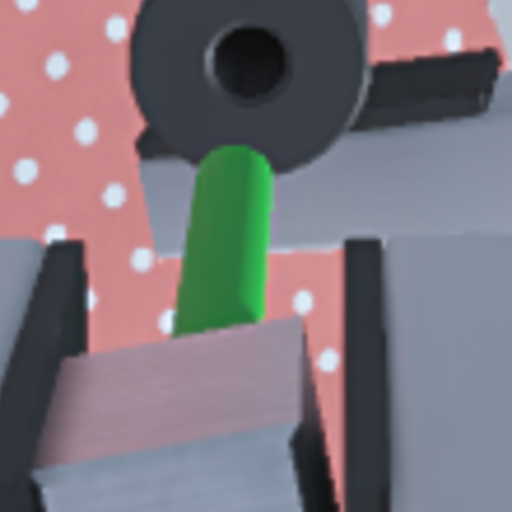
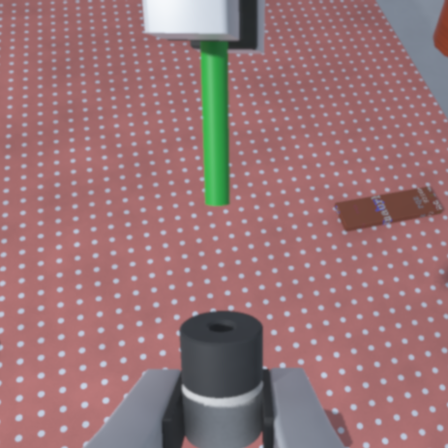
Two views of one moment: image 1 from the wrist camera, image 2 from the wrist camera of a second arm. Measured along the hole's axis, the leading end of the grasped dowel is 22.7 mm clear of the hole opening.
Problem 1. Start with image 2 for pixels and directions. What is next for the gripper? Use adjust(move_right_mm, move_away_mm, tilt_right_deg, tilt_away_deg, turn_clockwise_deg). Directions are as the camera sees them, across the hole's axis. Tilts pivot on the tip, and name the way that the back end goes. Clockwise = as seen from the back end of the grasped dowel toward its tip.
adjust(0.2, 0.0, 0, 0, 0)
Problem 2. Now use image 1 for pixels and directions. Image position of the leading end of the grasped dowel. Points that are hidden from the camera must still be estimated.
(234, 182)
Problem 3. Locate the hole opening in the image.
(249, 64)
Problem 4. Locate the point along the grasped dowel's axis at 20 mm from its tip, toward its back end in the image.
(218, 318)
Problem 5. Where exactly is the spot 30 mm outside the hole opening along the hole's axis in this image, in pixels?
(227, 223)
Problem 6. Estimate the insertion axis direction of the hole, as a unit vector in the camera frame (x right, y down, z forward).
[-0.07, -0.19, 0.98]
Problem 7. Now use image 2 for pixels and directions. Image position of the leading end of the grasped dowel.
(217, 203)
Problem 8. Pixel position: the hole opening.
(221, 325)
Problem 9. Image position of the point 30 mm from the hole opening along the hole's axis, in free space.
(217, 159)
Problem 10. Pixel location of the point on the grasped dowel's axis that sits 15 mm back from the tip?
(215, 110)
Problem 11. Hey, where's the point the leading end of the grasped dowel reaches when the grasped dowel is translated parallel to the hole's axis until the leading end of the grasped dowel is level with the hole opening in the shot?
(220, 325)
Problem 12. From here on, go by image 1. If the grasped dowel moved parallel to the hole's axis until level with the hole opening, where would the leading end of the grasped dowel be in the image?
(249, 67)
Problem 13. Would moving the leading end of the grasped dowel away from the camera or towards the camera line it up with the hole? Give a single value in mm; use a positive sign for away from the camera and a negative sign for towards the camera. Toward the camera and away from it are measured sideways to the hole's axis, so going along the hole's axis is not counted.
-0.2
